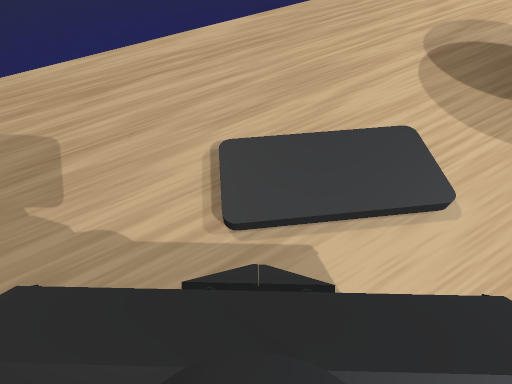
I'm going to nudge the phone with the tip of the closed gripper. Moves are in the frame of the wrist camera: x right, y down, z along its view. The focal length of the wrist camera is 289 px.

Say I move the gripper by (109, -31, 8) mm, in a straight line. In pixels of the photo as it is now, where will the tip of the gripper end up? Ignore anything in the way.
(451, 210)

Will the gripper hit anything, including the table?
No.
